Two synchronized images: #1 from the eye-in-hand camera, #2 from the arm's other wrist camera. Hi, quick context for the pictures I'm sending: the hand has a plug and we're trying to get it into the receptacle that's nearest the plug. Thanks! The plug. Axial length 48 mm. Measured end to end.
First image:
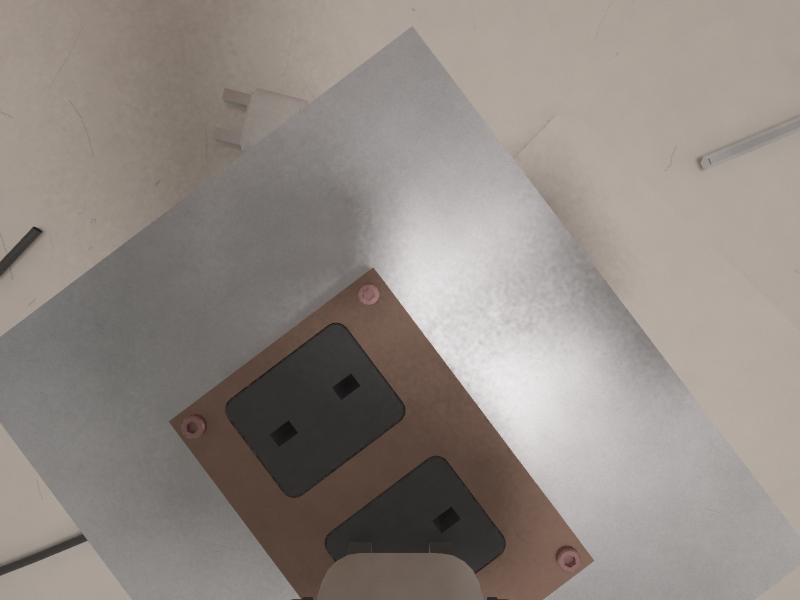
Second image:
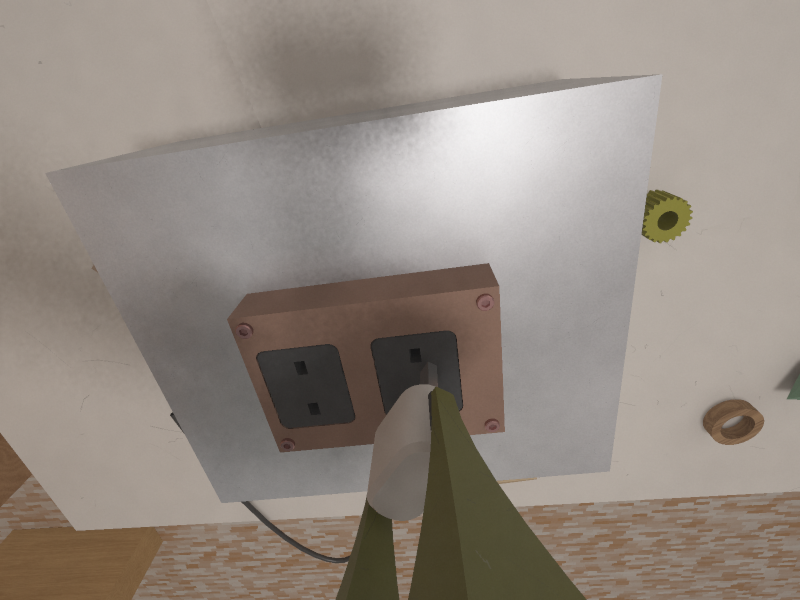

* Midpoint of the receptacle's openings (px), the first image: (415, 543)
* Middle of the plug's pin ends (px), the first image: (400, 548)
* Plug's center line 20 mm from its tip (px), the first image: (400, 598)
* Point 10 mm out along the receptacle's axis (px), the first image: (416, 566)
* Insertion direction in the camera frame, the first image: [0.00, 0.01, 1.00]
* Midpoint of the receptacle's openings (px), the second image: (418, 377)
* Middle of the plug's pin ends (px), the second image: (414, 387)
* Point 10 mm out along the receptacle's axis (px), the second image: (419, 393)
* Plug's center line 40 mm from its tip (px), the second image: (412, 466)
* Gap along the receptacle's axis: 1 mm
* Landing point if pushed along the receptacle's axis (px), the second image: (414, 384)
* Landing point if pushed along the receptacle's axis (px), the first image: (400, 545)
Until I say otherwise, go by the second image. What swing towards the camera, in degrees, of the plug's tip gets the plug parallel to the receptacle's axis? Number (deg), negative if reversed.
1
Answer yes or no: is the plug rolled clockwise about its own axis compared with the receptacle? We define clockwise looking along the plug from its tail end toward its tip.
Yes
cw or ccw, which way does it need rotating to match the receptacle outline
ccw
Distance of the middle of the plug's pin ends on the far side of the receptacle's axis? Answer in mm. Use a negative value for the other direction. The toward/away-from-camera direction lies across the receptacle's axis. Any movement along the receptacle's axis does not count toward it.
4
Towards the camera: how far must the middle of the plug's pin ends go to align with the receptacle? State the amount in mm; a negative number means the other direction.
4
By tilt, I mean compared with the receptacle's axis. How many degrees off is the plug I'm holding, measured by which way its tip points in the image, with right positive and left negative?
2°
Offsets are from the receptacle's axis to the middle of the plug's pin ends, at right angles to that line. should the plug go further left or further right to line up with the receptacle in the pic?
further right
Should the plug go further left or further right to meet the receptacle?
right
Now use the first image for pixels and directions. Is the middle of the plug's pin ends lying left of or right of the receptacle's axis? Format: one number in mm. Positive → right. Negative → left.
-4
